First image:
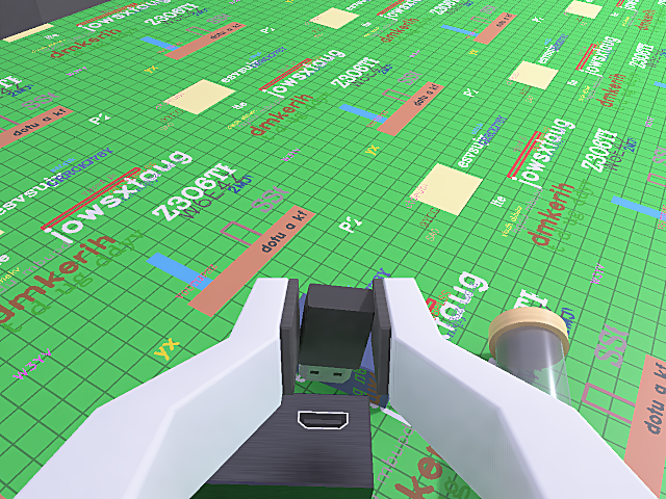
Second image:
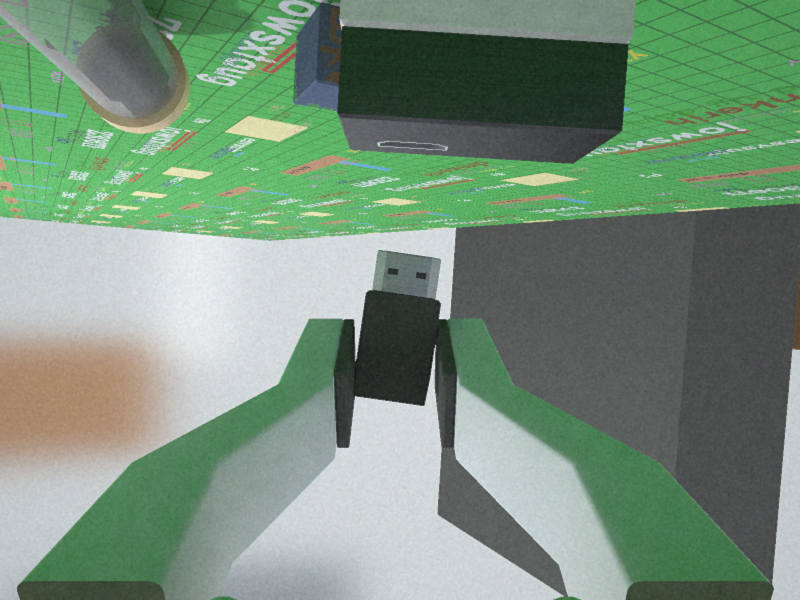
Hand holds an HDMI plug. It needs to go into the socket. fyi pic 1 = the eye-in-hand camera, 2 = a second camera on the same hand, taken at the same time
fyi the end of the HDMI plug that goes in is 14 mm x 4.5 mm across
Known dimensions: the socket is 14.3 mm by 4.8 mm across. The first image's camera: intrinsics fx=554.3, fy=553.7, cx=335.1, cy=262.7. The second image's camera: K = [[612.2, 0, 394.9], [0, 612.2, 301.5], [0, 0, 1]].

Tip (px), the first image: (324, 375)
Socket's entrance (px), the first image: (323, 420)
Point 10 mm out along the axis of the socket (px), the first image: (324, 402)
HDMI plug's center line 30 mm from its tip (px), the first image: (340, 302)
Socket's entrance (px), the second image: (412, 145)
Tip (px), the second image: (409, 254)
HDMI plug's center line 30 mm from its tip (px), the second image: (390, 389)
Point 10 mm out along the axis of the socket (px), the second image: (409, 191)
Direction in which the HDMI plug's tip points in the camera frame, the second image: [0.14, -0.99, -0.03]
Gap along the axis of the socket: 23.6 mm
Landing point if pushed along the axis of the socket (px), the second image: (416, 145)
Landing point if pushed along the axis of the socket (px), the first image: (320, 420)
